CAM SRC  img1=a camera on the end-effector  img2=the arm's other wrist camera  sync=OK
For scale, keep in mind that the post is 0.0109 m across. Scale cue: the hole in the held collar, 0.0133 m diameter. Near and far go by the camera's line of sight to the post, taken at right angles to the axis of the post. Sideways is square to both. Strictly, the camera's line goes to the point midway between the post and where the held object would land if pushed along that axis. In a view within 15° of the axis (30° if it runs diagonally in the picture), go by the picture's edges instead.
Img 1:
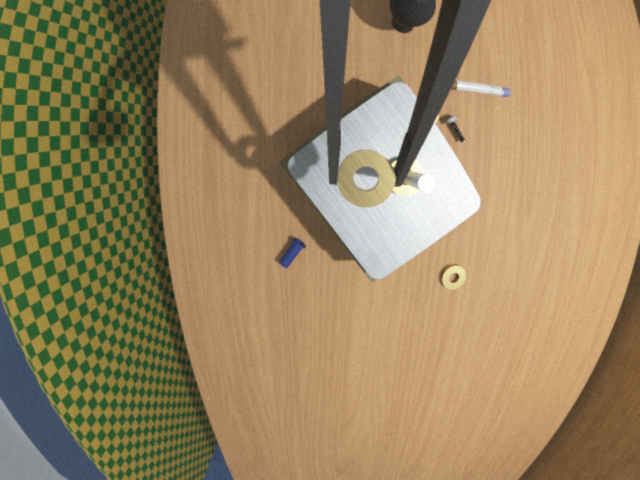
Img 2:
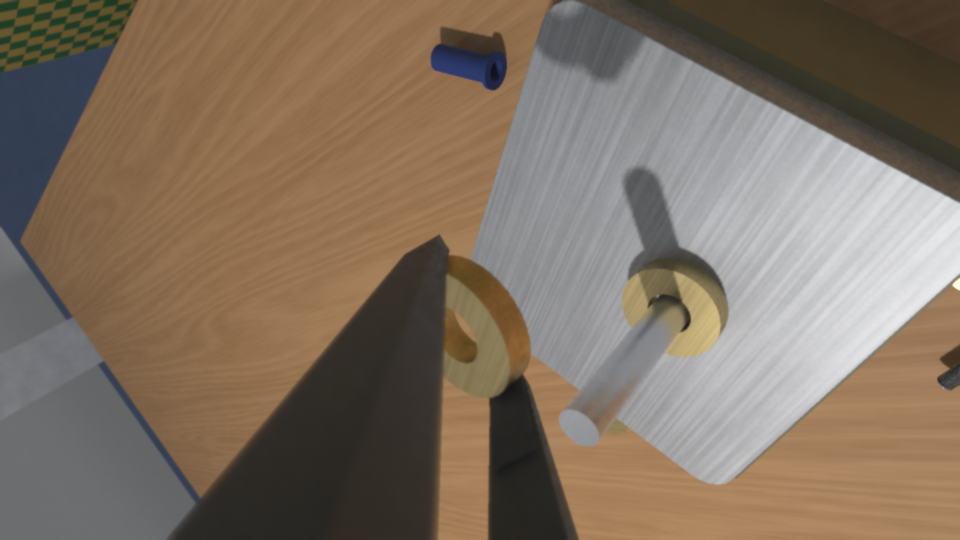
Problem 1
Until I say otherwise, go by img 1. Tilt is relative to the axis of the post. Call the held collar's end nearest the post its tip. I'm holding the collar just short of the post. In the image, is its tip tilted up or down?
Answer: Up
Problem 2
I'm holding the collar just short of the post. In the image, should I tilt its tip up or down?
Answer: Down
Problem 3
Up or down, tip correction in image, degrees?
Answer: Down 5°
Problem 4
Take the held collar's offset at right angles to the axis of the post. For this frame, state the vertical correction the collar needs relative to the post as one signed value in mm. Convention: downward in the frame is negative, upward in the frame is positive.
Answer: -3 mm
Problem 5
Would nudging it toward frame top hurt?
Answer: Yes
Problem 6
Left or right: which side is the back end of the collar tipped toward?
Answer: Left
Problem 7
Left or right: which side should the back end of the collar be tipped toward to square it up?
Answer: Right
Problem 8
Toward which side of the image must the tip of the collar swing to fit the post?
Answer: Left
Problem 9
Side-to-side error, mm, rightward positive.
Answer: -38 mm
